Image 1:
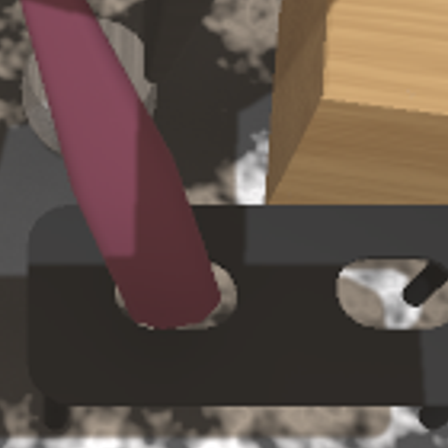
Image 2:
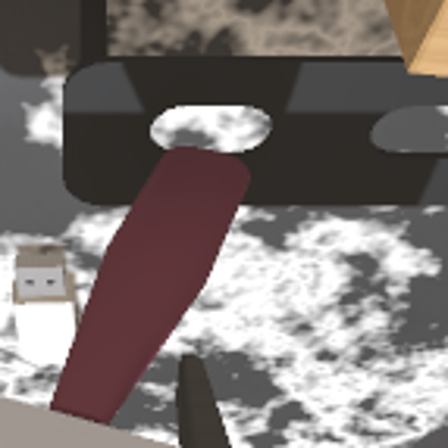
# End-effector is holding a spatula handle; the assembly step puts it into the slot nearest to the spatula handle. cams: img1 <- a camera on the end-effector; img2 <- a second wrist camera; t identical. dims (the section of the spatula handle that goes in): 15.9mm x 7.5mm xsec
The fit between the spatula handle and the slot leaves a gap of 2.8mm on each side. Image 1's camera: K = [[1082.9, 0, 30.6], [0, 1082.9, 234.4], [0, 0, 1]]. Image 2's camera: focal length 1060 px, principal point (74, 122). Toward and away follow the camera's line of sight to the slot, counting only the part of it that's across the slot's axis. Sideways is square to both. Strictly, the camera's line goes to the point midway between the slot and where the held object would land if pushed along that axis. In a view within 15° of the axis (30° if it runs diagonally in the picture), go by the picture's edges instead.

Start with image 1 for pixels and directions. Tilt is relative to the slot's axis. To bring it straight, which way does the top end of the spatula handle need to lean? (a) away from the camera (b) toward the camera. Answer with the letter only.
b

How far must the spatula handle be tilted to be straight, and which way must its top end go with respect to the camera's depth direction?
10 degrees, top end toward the camera

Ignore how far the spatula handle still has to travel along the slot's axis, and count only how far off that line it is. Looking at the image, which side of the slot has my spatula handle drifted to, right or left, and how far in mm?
Right, 2.1 mm

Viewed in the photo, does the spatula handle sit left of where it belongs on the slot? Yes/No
No

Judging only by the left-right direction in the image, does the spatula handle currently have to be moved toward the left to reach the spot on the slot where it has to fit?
Yes

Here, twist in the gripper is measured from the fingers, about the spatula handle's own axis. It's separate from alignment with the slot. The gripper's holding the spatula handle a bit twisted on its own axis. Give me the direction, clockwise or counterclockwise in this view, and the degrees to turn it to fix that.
Counterclockwise, 3°

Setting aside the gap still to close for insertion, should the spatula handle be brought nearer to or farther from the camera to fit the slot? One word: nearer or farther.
farther

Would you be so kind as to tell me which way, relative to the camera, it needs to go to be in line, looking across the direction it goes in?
Away from the camera

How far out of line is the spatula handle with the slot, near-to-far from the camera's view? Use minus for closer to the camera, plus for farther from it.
-4.7 mm

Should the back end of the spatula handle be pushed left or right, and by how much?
Right, 26°

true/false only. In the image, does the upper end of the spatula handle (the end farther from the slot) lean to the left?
true

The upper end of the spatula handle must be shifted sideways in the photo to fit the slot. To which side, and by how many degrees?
Right, 26°
